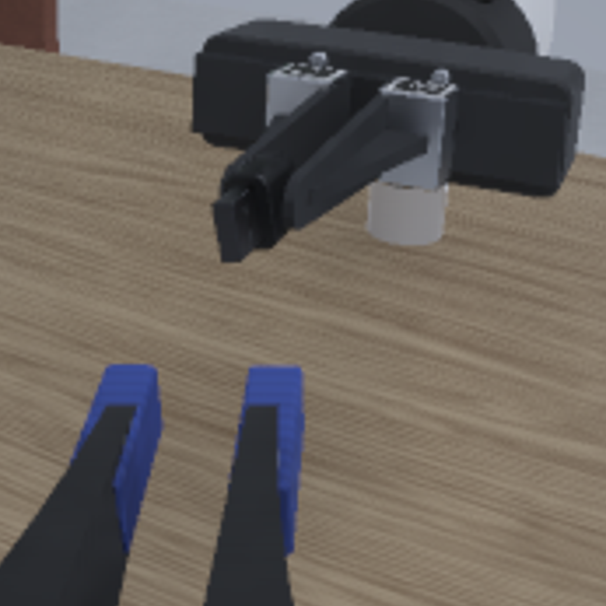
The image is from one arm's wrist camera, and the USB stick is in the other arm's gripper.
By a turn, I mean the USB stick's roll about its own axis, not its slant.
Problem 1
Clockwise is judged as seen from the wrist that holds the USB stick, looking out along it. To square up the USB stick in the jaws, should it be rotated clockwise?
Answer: No
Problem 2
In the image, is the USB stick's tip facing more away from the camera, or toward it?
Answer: Toward
